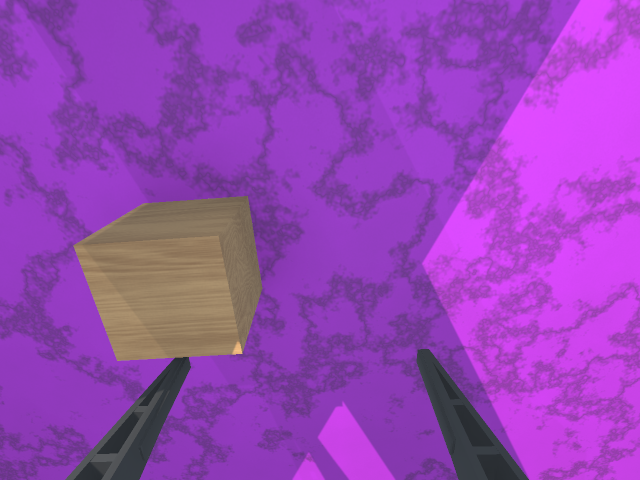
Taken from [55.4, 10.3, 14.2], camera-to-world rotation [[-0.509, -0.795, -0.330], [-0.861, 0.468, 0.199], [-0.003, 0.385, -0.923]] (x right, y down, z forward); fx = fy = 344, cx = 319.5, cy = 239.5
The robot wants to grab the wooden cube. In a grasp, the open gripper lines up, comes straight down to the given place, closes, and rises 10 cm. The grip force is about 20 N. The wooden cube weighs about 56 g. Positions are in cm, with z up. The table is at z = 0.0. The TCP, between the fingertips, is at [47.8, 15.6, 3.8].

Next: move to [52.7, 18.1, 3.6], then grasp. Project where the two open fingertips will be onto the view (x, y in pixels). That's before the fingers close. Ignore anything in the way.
[51, 292] and [294, 285]

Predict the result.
It's held firmly, and lifts cleanly.

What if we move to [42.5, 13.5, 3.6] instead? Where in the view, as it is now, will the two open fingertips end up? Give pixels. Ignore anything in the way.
[308, 419] and [512, 415]

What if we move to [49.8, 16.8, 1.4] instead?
[159, 302] and [357, 297]
